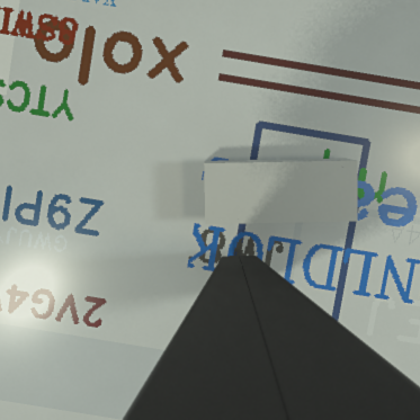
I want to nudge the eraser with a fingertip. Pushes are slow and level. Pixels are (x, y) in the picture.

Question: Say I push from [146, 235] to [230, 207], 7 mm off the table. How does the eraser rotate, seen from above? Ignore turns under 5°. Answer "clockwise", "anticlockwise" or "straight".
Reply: straight

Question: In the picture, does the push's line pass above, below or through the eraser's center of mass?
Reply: Through it

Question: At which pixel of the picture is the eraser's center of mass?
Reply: [278, 189]

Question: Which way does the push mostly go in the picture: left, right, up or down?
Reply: right
